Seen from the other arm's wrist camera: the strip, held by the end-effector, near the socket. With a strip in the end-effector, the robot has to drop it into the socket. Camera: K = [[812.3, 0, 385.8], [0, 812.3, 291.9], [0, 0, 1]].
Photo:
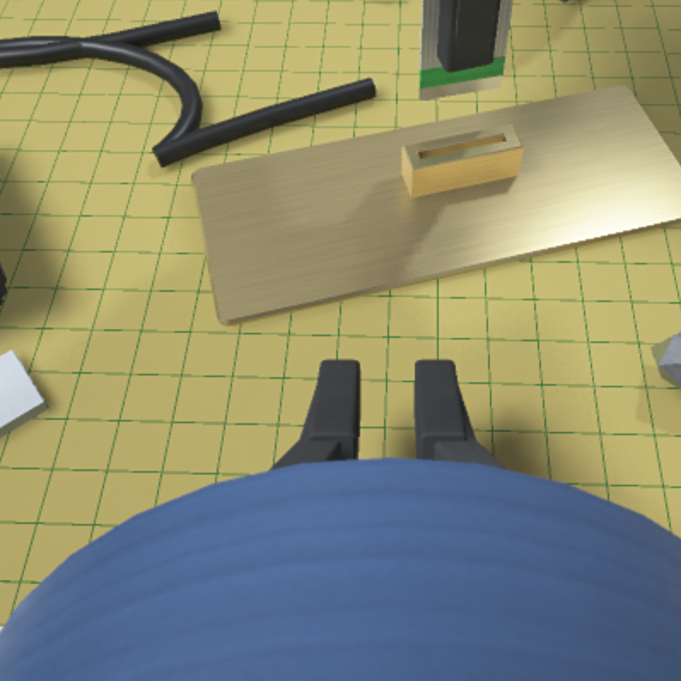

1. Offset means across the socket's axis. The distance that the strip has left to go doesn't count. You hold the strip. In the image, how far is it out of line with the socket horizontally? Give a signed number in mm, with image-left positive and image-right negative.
+2.0 mm
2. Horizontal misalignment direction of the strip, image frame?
left
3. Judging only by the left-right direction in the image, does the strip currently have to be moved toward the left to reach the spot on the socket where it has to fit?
No
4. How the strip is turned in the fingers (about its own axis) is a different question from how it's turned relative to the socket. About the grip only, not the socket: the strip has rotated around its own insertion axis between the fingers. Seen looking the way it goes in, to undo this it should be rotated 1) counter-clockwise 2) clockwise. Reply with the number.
1
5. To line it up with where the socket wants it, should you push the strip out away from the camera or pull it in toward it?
Pull in
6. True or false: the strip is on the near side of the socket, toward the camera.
False
